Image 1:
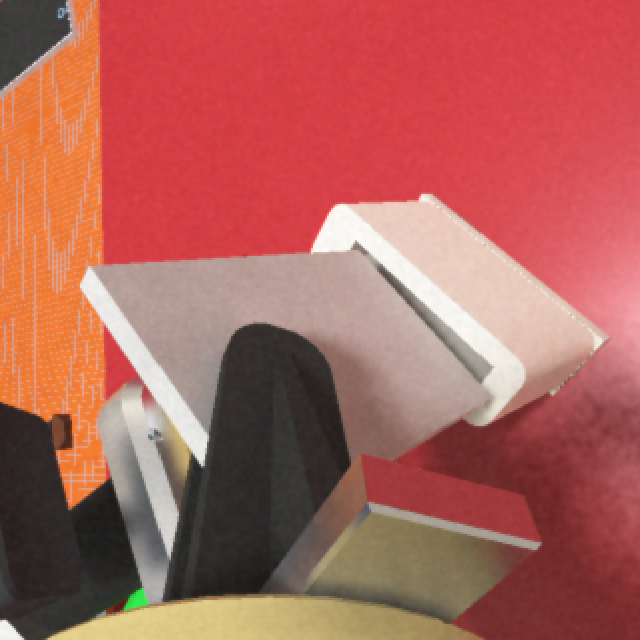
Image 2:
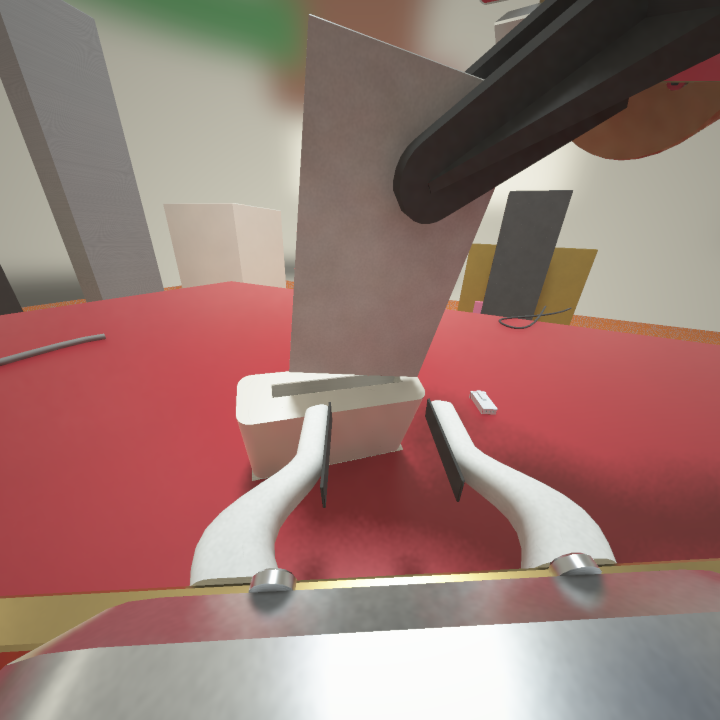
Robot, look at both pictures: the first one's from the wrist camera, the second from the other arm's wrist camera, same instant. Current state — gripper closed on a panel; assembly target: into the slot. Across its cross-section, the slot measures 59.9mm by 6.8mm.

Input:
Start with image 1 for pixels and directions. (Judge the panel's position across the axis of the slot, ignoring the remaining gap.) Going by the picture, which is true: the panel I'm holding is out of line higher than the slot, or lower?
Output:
lower
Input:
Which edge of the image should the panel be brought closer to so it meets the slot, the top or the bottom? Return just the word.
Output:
top
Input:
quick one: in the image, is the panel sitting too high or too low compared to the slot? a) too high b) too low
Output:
b
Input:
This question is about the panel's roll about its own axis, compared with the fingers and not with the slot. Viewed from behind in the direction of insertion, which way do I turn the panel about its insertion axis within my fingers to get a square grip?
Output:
Anticlockwise
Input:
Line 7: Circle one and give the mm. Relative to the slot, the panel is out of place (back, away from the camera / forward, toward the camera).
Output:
Forward, toward the camera, 4 mm
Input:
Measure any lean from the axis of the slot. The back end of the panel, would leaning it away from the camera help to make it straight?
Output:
Yes
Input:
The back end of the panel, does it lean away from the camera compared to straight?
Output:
No
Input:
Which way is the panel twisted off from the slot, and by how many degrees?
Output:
Clockwise, 7°
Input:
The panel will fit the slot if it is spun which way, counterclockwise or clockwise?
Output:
counterclockwise
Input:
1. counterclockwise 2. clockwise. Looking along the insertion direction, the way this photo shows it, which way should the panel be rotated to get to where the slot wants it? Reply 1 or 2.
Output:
1
